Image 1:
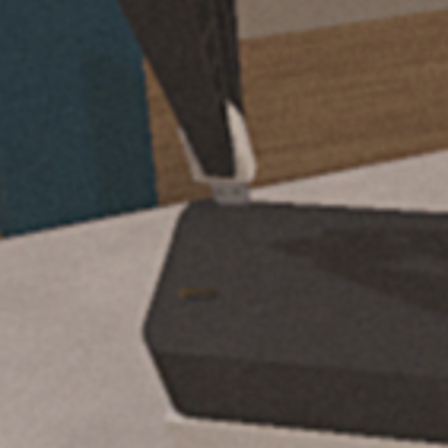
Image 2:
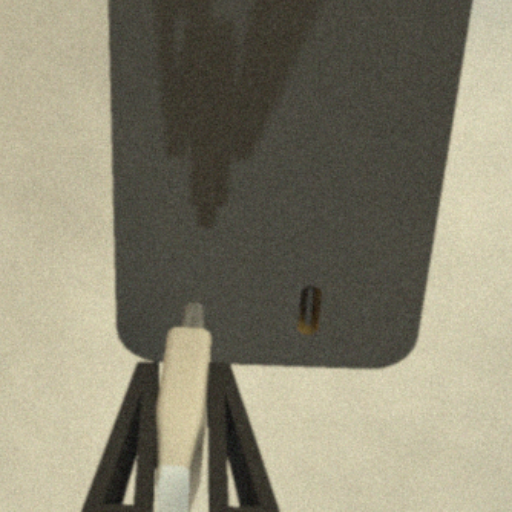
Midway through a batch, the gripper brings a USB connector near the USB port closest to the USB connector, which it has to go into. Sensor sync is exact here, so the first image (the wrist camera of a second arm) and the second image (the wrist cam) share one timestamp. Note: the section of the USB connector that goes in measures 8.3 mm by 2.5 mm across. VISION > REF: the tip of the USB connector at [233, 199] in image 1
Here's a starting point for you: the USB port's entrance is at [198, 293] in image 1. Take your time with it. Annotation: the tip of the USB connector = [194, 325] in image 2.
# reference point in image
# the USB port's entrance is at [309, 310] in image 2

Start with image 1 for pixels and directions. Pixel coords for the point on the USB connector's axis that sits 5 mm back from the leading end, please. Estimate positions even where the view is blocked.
[228, 182]
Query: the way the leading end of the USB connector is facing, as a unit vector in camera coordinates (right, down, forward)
[0.18, 0.56, 0.81]
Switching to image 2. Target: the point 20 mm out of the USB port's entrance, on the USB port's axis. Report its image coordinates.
[322, 409]
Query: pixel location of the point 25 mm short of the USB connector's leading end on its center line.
[174, 484]
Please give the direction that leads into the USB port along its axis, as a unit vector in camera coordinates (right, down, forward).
[0.03, -0.47, 0.88]
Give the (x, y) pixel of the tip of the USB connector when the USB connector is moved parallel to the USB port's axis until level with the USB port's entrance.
[196, 268]
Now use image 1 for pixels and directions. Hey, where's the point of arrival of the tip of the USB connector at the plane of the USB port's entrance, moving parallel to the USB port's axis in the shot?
[243, 238]
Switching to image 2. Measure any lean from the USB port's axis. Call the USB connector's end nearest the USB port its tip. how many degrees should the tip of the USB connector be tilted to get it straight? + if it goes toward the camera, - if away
-3°
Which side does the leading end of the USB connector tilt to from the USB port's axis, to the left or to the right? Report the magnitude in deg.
right, 3°
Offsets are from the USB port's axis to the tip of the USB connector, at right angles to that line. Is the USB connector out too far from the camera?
No
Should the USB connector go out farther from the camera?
Yes
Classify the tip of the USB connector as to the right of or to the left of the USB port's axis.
left
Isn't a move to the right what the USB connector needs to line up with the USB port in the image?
Yes
